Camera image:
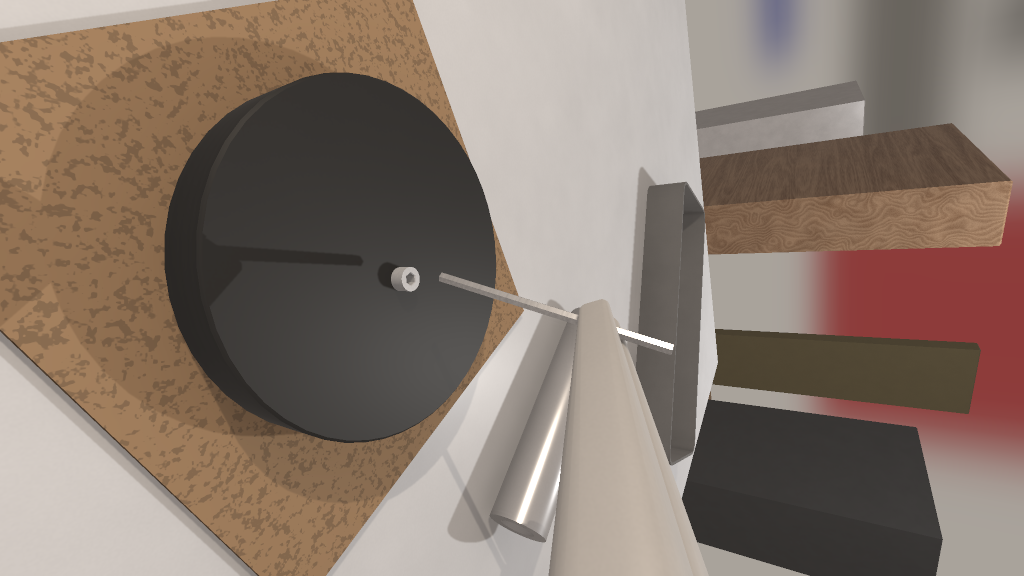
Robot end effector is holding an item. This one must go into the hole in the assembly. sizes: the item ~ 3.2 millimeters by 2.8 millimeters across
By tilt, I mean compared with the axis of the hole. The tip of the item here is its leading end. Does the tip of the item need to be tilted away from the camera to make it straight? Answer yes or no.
yes
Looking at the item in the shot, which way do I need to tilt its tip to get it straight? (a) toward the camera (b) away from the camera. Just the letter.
b
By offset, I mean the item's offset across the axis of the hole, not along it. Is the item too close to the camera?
No.
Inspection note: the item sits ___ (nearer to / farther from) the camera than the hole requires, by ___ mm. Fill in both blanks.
Farther from, 1.7 mm
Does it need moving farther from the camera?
No.
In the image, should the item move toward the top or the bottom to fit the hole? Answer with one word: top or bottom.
bottom
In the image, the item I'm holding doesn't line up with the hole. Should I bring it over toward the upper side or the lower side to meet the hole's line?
lower
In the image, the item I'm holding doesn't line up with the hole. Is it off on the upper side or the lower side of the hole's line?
upper
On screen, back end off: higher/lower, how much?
Lower, 16°
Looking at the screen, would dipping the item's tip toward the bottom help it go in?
Yes
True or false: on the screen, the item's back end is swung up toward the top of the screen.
False
